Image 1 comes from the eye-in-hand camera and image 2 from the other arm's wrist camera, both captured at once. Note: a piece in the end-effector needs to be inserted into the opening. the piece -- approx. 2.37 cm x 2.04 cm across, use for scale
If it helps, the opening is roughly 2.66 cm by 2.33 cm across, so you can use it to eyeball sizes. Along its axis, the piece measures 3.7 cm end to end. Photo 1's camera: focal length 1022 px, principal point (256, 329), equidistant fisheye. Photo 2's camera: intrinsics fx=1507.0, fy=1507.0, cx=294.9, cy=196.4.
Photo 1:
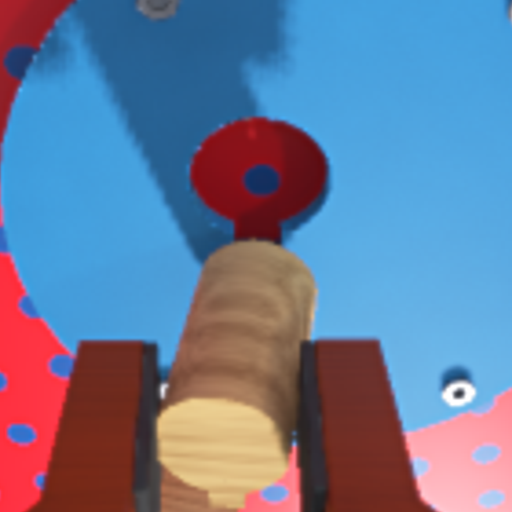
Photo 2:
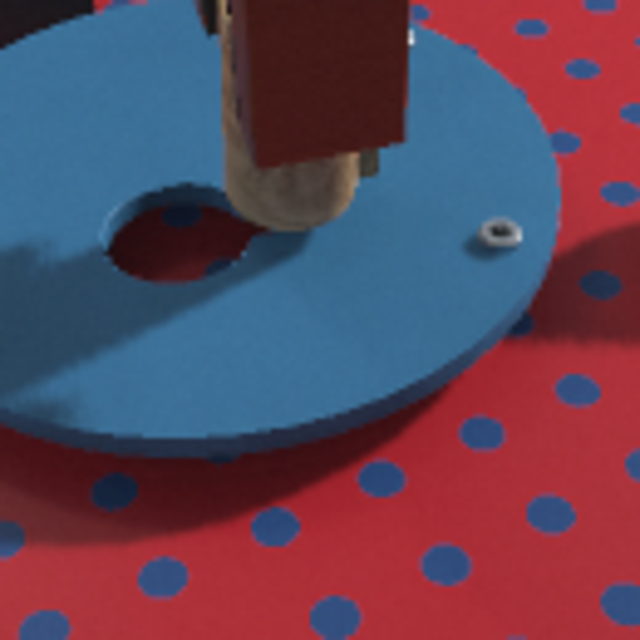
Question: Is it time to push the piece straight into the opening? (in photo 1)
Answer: Not yet. Swing the piece's back end 9.7 deg right, pivoting on its leading end. Turn it 4.2 deg clockwise, as seen from its back end. Move the piece 1.0 mm right and 18.1 mm towards the camera. Then guide it straight in.
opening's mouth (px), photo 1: (259, 180)
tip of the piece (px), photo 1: (258, 288)
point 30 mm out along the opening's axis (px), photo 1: (264, 292)
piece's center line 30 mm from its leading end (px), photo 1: (228, 413)
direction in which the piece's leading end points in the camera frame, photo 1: [0.15, -0.65, 0.75]
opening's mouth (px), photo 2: (177, 231)
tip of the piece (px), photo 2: (290, 181)
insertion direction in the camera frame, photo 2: [0.04, 0.77, 0.63]
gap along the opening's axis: 5.9 mm
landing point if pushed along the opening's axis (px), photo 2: (291, 210)
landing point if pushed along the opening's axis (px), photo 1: (257, 268)
